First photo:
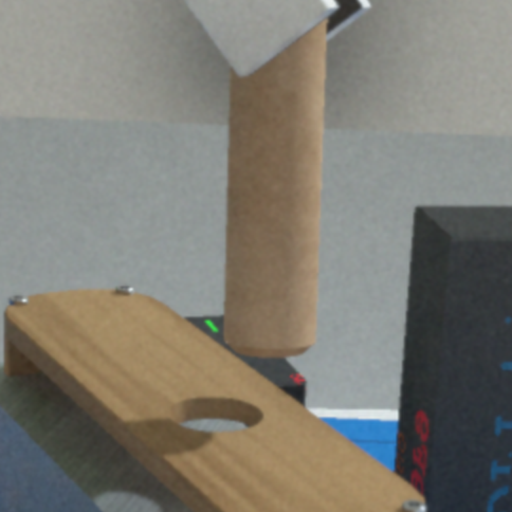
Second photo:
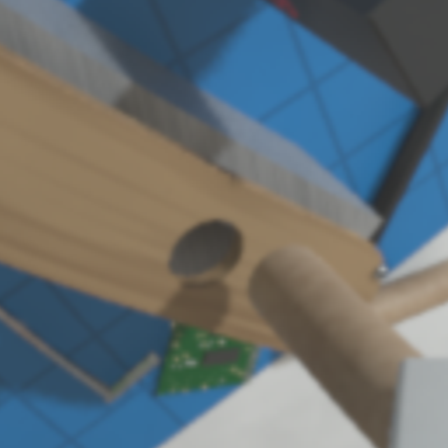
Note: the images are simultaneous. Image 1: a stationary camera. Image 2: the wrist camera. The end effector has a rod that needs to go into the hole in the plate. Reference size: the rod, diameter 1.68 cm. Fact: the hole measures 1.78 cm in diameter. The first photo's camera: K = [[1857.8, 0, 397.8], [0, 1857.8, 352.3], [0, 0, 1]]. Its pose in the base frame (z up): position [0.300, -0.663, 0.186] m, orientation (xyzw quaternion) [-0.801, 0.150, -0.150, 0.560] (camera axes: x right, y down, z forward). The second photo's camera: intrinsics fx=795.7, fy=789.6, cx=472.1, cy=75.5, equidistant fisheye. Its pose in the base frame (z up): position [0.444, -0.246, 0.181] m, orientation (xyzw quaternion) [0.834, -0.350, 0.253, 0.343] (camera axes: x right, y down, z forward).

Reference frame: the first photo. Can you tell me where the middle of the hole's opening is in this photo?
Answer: (215, 413)
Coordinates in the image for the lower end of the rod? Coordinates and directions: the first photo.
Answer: (269, 351)
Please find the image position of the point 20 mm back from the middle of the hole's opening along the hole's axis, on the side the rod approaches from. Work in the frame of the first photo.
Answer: (220, 311)
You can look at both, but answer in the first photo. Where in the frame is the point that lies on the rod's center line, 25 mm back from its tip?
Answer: (273, 214)
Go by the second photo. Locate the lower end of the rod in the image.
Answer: (281, 277)
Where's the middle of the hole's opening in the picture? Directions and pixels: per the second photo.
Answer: (206, 254)
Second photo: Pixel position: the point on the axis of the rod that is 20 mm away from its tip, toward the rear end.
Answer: (328, 328)
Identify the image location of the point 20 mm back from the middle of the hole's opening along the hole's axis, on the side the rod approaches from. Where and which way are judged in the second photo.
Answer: (252, 311)
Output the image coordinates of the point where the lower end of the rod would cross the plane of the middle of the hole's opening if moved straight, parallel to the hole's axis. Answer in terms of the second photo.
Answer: (247, 240)
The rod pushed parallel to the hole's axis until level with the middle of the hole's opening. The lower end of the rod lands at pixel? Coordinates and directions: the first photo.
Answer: (265, 423)
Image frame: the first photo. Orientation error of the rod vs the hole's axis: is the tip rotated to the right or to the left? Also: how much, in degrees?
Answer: 1° right
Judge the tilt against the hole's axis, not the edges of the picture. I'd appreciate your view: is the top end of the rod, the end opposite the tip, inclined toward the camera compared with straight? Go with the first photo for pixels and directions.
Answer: No
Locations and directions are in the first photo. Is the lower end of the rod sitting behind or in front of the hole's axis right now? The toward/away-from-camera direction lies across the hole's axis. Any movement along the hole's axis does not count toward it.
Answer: in front
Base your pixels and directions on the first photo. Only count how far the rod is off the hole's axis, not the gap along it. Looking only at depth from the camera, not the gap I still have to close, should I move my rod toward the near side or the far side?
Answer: Toward the far side.
